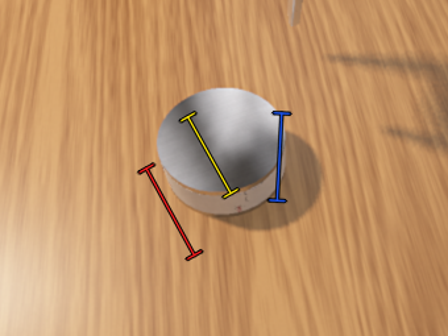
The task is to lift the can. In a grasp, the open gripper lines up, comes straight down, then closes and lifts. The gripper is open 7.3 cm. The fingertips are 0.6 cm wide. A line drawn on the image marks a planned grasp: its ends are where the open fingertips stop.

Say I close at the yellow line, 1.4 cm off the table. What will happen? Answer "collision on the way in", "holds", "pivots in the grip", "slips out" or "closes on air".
collision on the way in
